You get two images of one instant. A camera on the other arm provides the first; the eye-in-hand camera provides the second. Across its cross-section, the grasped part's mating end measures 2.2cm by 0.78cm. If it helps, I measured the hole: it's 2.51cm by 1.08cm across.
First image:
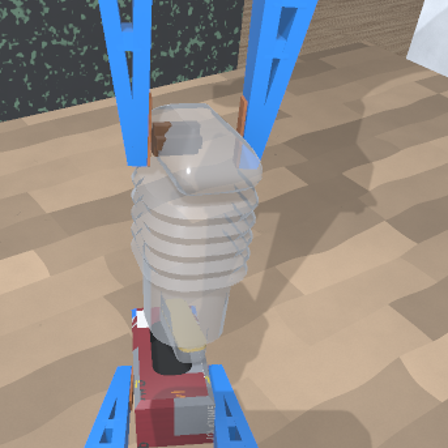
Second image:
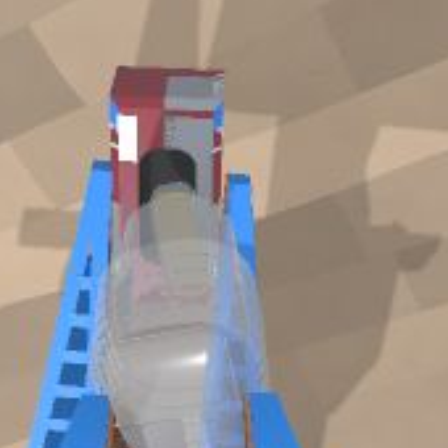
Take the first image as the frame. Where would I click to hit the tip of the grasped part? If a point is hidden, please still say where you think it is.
(181, 337)

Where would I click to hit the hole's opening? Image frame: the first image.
(169, 346)

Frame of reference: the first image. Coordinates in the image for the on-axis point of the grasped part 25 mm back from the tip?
(187, 261)

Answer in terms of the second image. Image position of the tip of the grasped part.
(182, 231)

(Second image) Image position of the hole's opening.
(167, 208)

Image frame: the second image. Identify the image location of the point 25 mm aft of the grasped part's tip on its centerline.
(182, 310)

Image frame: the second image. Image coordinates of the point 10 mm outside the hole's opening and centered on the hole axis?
(163, 234)

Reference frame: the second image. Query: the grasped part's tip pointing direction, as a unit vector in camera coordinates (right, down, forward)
[-0.05, -0.59, 0.81]

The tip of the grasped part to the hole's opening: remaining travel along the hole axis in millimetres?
5 mm

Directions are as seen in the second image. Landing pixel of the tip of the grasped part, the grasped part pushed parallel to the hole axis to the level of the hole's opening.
(183, 219)

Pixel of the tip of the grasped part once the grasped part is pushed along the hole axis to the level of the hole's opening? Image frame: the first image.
(181, 350)

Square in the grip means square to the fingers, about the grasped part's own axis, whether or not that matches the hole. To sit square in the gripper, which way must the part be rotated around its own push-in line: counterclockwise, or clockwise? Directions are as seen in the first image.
It must be rotated clockwise, by 12 degrees.

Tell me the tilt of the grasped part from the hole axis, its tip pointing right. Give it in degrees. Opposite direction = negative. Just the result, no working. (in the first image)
-3

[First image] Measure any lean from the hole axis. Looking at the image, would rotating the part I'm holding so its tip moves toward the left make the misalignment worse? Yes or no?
Yes

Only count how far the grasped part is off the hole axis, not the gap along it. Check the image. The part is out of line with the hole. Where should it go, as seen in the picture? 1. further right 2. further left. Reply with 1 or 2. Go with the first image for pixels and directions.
2

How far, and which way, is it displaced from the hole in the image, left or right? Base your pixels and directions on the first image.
3 mm right

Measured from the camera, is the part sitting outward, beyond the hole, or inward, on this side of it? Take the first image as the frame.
Inward

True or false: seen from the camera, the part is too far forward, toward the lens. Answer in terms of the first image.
True

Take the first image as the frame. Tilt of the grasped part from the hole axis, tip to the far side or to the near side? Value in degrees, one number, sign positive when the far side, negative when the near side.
3

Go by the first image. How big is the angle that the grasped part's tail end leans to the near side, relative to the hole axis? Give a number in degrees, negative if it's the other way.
3

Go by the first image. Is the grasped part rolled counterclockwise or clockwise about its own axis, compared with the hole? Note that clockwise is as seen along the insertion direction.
Counterclockwise
